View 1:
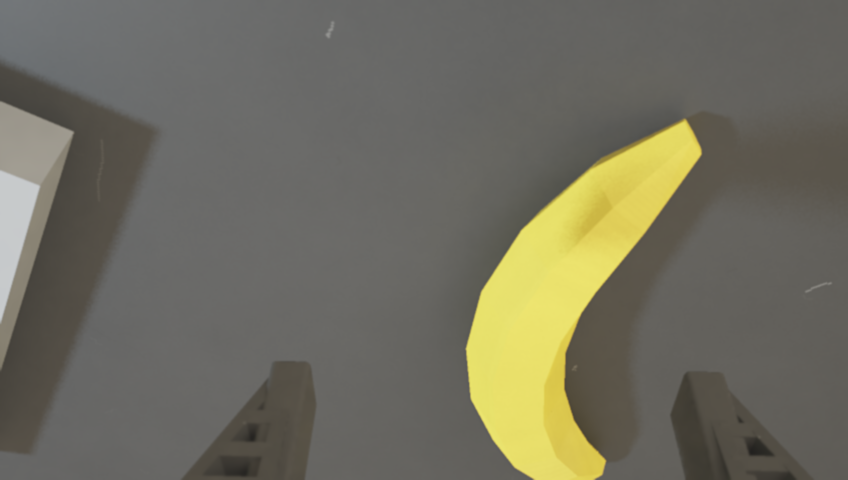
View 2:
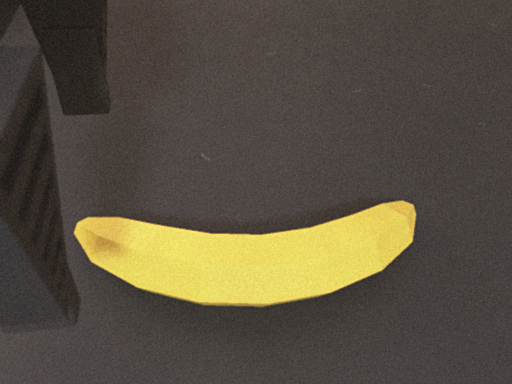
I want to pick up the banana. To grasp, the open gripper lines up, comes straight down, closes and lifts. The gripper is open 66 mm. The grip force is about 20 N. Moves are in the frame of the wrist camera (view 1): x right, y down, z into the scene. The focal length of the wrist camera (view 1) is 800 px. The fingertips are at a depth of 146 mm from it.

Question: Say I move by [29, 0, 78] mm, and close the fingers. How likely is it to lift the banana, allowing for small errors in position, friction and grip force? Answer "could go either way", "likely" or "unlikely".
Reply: likely

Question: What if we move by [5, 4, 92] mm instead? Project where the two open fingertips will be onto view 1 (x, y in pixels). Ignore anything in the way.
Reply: [372, 342] and [594, 347]

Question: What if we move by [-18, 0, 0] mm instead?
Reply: [215, 383] and [576, 393]
